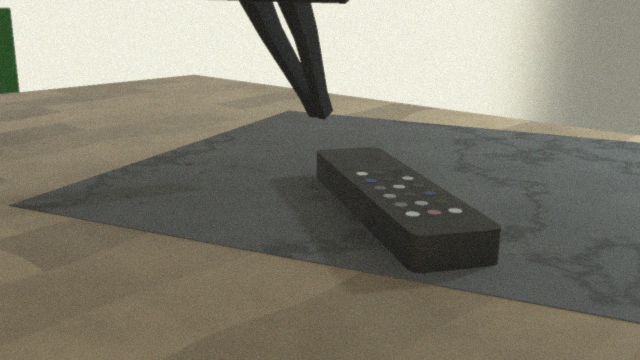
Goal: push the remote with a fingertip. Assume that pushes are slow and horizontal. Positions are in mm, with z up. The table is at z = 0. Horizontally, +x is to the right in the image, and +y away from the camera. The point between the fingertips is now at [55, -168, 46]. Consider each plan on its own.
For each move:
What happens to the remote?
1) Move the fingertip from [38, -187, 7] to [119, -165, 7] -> It slides, and turns clockwise by about 35° (seen from above).
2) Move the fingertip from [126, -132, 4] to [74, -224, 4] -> It slides, and turns counterclockwise by about 35° (seen from above).
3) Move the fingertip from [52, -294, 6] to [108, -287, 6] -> It slides, and turns counterclockwise by about 15° (seen from above).
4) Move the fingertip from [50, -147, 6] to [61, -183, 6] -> It slides along with almost no turn.
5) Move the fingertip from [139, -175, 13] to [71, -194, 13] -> It slides, and turns counterclockwise by about 25° (seen from above).
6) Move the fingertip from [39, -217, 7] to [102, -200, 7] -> It slides, and turns clockwise by about 25° (seen from above).
